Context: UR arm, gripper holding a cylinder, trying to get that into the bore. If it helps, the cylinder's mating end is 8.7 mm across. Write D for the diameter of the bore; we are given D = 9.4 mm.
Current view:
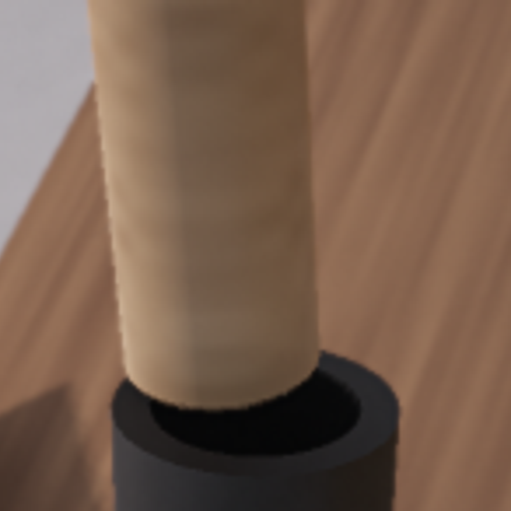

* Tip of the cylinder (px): (222, 365)
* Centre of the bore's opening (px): (255, 405)
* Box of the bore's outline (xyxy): [149, 358, 361, 456]
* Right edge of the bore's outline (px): (361, 407)
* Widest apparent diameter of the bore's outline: 211 px
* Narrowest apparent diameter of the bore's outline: 98 px
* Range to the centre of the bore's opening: 9.7 cm
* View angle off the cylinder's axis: 61°
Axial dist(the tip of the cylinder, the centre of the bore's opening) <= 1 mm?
Yes
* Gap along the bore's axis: 0.7 mm
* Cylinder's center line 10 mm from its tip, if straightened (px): (224, 145)
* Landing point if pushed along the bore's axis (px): (222, 379)
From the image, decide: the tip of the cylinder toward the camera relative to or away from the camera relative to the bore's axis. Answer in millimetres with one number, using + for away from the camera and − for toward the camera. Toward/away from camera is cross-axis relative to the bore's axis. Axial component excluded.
2.5
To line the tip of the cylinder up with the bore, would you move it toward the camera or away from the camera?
Toward
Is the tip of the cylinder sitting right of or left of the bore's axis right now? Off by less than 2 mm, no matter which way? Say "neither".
neither
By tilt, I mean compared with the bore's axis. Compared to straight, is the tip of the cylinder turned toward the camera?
No
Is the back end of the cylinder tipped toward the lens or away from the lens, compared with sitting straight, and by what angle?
Toward the lens, 3°
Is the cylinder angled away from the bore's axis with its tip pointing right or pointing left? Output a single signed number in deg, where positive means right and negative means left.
4
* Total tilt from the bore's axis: 5°
